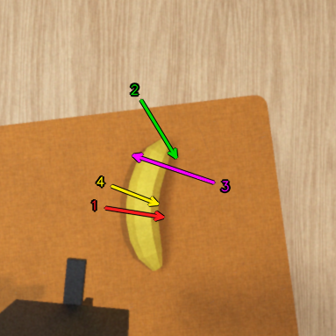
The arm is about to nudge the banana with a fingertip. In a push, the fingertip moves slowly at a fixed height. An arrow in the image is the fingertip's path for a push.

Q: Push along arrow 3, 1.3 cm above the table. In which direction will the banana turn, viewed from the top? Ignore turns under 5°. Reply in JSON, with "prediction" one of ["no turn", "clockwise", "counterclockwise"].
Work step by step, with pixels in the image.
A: The push goes from [213, 182] to [133, 155].
In the image, it goes mostly left.
The center of mass is at [147, 203].
The push's line passes above the center of mass.
Pushing left, above the center of mass, turns it counterclockwise.
Answer: {"prediction": "counterclockwise"}
